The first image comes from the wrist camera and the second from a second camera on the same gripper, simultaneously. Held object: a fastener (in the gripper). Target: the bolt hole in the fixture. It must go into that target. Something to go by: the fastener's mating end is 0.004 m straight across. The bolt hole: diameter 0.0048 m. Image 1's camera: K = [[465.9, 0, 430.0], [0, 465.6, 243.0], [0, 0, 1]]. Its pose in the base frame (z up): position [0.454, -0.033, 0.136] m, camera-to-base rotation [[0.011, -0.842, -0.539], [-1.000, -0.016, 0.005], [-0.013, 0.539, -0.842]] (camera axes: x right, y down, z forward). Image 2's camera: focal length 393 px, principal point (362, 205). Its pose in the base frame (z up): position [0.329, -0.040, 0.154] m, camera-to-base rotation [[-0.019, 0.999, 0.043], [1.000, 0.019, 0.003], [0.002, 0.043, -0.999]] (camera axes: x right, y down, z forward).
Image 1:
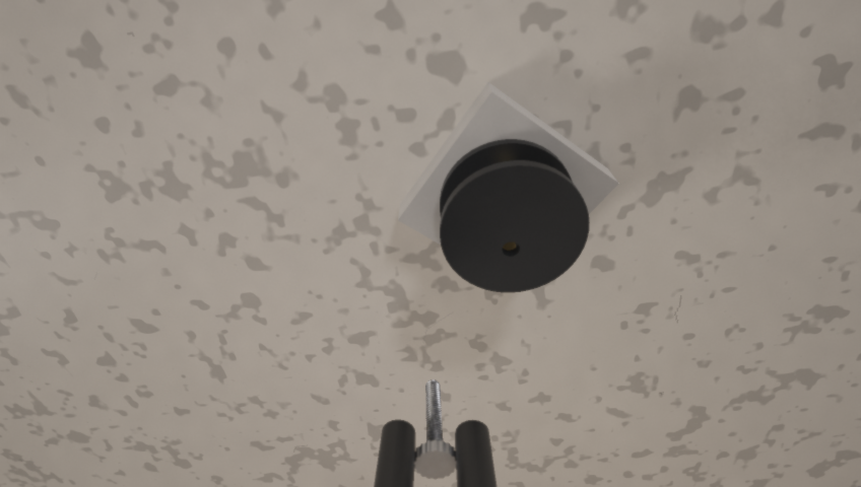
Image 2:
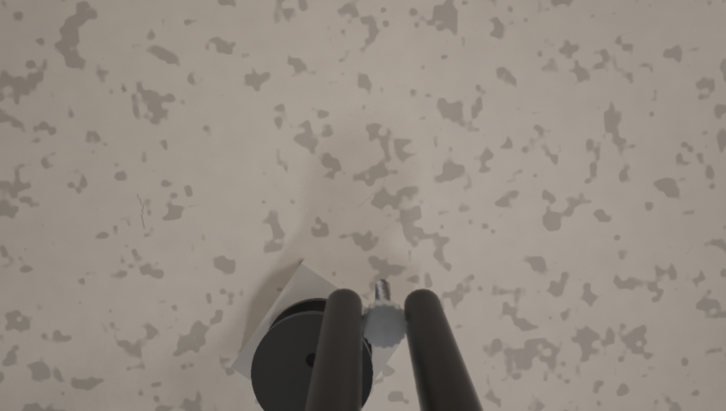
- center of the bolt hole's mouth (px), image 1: (510, 249)
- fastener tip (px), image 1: (432, 384)
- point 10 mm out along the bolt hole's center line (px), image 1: (516, 270)
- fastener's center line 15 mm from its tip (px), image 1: (434, 430)
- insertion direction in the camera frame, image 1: [0.01, -0.54, 0.84]
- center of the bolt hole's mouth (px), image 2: (313, 360)
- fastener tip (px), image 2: (382, 285)
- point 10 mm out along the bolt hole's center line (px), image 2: (308, 374)
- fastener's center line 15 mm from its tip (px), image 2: (383, 307)
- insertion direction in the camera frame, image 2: [0.00, -0.04, 1.00]
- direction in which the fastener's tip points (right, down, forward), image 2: [0.03, -0.14, 0.99]
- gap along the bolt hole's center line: 21.3 mm
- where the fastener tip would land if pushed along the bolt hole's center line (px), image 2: (379, 269)
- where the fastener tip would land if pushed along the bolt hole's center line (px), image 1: (433, 329)

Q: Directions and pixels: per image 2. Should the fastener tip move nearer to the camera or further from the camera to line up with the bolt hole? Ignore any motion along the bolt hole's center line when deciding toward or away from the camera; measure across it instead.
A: further

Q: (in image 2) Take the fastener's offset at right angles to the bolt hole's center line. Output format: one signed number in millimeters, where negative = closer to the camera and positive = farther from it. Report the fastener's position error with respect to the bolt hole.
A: -32.2

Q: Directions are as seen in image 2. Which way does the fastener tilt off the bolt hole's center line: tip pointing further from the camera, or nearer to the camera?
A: nearer

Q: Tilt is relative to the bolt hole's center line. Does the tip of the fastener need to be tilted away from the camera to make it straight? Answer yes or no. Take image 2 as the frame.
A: yes

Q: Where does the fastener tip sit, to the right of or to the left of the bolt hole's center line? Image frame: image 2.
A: right

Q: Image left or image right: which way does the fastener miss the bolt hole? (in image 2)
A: Image right
